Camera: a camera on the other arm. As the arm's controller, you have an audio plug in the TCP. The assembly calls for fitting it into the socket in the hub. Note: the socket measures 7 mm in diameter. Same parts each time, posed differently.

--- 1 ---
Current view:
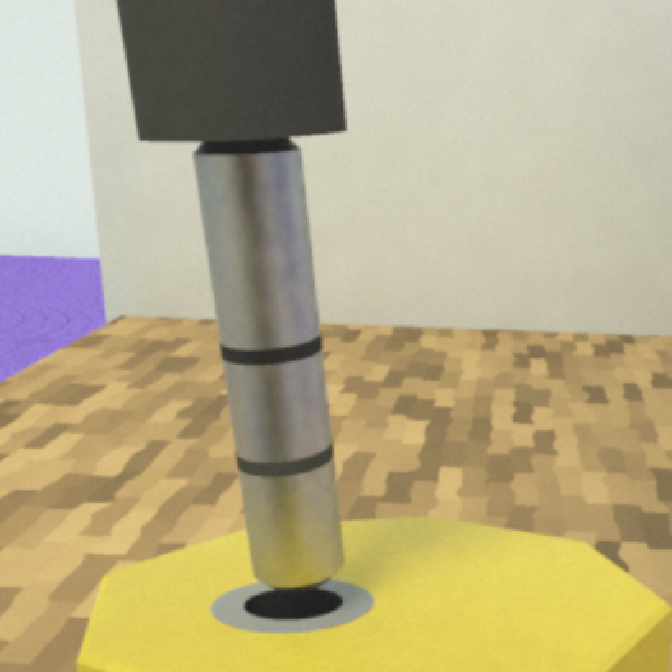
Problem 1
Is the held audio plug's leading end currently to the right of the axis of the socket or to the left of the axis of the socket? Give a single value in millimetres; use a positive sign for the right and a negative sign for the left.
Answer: 0.5

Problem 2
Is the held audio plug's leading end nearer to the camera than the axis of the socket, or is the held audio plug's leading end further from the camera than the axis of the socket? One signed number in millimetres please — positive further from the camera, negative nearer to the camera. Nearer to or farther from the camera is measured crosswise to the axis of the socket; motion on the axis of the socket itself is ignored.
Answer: -1.1

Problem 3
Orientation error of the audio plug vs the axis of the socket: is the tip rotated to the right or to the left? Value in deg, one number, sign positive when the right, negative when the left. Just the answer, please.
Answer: 6

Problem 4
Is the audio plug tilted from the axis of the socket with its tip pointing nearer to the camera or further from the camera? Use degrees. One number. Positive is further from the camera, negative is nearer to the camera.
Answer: 10
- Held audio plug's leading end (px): (300, 576)
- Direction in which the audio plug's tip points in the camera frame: [0.03, 0.94, 0.34]
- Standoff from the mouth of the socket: 2.4 mm

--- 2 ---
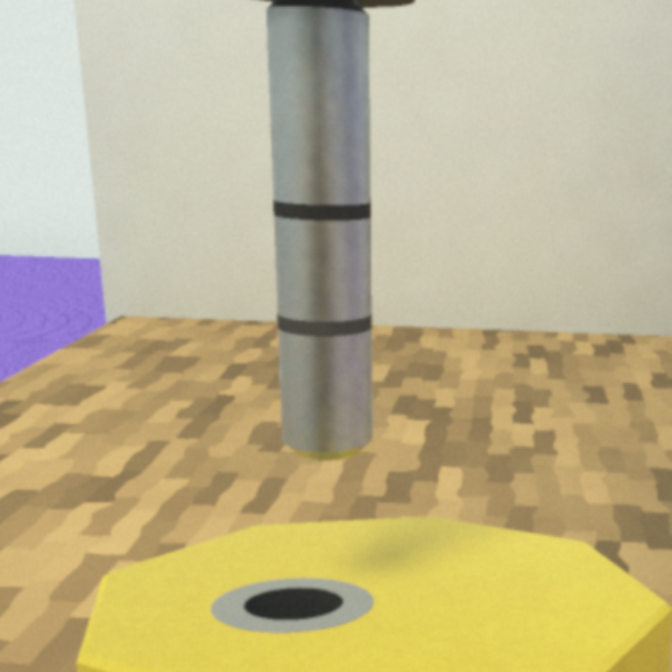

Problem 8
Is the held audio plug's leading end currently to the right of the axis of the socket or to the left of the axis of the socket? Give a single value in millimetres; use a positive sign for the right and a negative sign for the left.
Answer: 2.4

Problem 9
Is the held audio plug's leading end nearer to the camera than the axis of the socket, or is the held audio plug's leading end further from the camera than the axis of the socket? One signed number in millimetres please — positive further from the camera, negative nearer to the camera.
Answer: 0.8

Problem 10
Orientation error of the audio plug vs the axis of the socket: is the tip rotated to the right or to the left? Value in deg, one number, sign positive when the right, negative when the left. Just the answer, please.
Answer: 1

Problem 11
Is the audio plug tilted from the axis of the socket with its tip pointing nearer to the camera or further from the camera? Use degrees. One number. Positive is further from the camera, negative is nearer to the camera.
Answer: 8
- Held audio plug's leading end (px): (328, 450)
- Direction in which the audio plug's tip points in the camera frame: [-0.04, 0.96, 0.29]
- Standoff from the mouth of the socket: 11.1 mm

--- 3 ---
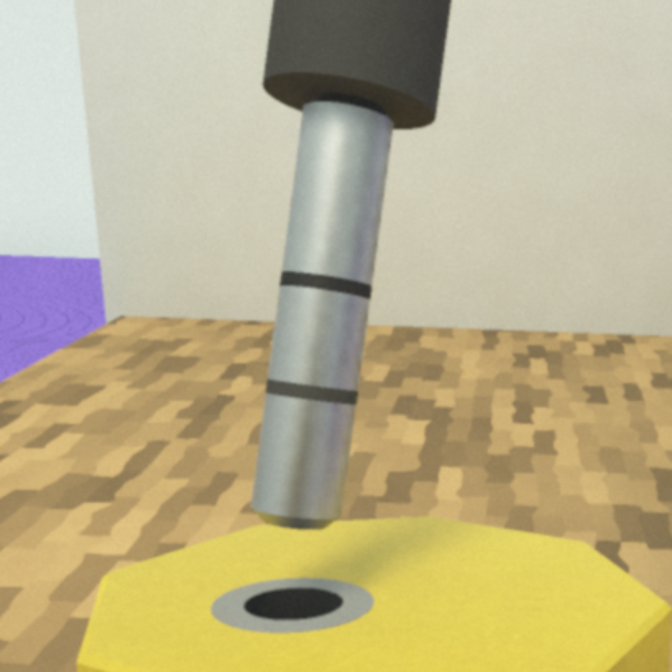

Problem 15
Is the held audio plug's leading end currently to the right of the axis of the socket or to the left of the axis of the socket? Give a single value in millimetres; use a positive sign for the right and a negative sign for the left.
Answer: 0.1

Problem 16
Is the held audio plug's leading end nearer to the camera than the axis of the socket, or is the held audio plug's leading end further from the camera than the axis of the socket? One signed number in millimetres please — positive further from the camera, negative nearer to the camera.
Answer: 0.1

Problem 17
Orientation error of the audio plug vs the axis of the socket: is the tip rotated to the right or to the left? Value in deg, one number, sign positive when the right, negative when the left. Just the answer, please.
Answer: -8

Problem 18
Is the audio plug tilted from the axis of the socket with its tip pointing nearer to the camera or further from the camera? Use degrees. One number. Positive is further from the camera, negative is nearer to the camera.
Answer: -6
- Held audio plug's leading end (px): (294, 524)
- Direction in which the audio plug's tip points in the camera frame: [-0.14, 0.99, 0.02]
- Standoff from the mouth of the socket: 5.9 mm

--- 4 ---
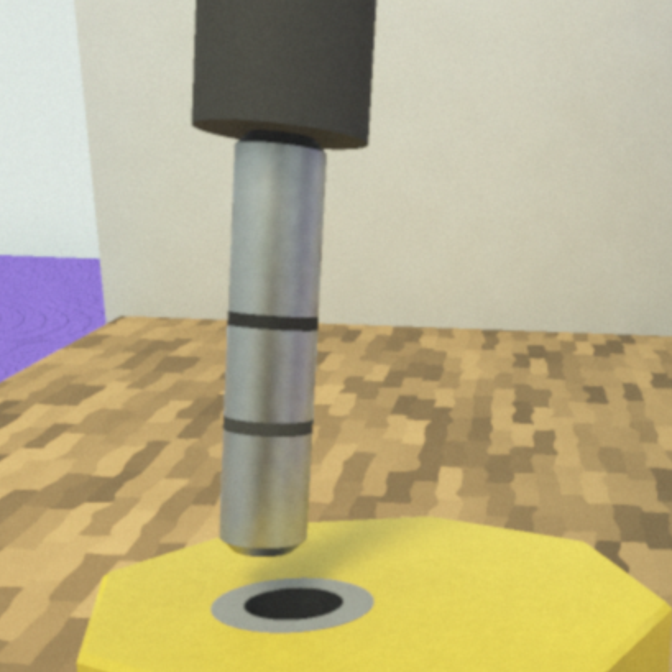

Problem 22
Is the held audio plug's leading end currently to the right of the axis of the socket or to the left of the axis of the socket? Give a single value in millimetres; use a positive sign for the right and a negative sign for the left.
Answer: -2.2

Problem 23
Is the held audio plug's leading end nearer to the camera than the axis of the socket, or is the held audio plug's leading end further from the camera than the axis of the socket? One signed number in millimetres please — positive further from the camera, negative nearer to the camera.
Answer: 3.7

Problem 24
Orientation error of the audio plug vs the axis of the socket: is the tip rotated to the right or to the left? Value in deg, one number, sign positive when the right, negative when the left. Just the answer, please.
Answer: -3

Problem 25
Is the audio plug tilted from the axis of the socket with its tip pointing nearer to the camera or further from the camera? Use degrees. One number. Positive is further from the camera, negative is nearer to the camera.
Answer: 0
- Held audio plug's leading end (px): (263, 548)
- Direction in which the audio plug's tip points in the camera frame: [-0.08, 0.99, 0.13]
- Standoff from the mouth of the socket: 3.1 mm

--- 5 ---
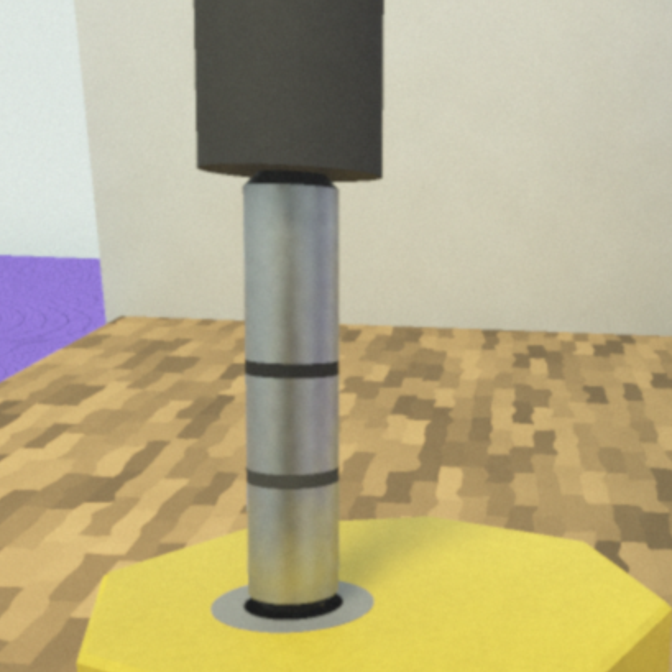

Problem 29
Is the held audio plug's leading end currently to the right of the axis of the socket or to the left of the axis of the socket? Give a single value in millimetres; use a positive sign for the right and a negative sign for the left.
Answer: 0.0

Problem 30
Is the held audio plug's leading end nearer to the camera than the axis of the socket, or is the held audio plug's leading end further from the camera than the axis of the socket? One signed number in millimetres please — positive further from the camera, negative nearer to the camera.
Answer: 0.0

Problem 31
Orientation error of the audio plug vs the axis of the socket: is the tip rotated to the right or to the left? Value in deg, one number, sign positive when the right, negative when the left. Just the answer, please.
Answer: 0

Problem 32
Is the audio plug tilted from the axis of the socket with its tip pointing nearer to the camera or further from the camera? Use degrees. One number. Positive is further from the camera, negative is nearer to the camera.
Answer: 0
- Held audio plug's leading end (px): (294, 601)
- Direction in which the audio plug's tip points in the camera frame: [-0.03, 0.99, 0.15]
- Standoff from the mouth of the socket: 0.2 mm
